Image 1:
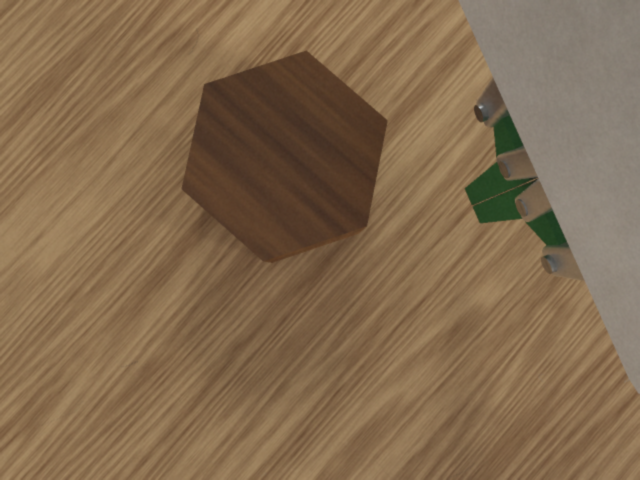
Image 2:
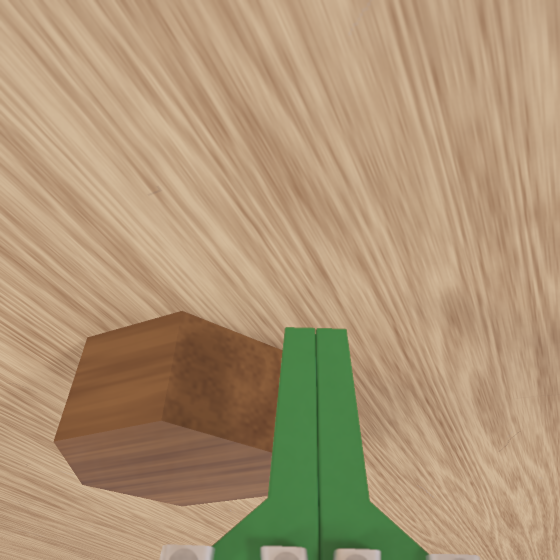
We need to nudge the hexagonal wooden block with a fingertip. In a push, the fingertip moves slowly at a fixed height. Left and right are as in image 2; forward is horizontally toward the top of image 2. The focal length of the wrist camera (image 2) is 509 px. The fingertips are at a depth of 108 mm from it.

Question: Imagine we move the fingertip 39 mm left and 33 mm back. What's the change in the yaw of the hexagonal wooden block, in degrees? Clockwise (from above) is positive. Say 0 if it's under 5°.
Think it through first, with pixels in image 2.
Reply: The push goes from (314, 340) to (160, 404).
In image 2, it goes mostly left.
The center of mass is at (181, 418). Projected to the push's height, it's at (178, 438).
The push's line passes above the center of mass.
Pushing left, above the center of mass, turns it counterclockwise.
Answer: -20

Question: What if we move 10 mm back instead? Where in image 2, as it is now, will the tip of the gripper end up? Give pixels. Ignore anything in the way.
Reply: (312, 364)

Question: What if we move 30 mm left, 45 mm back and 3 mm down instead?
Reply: (200, 414)
